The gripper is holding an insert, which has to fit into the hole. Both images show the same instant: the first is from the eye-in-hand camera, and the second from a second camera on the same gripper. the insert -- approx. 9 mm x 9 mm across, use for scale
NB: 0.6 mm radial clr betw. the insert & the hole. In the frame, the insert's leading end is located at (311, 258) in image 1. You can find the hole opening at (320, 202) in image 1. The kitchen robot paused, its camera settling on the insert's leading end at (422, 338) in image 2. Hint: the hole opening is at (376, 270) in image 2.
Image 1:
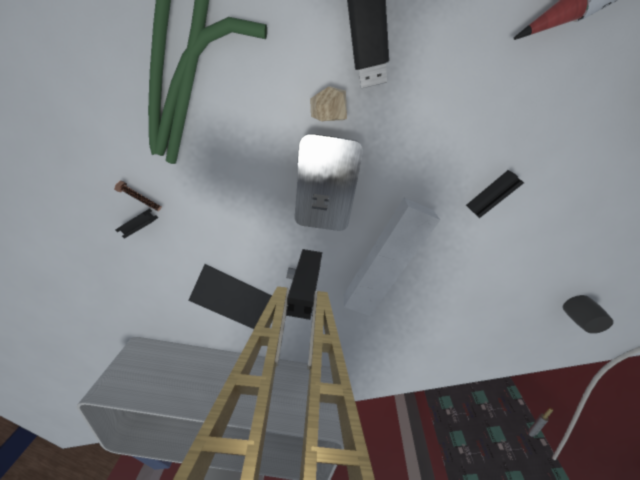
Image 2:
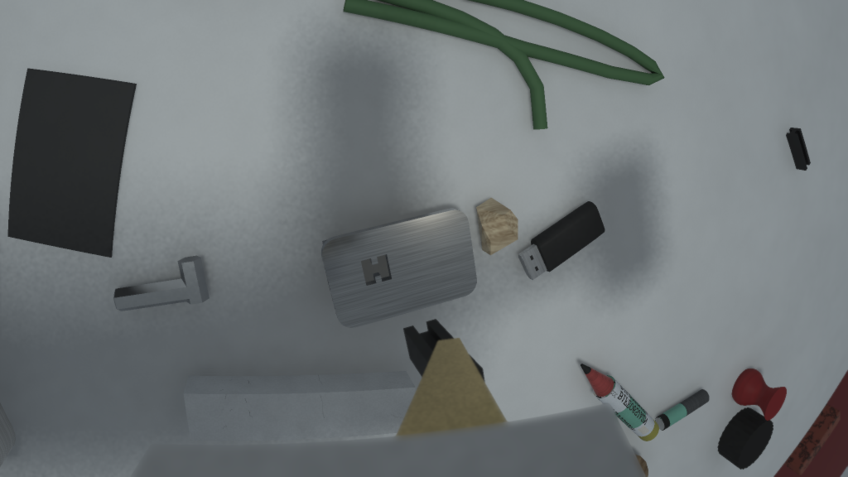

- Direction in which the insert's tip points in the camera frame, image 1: [0.12, -0.52, 0.85]
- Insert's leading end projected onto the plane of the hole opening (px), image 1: (320, 203)

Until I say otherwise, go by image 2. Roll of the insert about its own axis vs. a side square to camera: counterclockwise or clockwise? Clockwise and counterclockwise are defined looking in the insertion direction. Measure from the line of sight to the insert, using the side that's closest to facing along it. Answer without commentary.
Clockwise
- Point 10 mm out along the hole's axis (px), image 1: (319, 208)
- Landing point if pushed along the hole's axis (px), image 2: (374, 270)
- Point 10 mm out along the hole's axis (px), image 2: (382, 277)
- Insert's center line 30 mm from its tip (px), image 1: (299, 306)
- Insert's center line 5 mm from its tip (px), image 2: (428, 346)

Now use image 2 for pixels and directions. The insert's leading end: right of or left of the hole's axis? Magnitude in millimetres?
Left, 1 mm

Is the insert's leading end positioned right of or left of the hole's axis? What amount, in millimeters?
Left, 1 mm
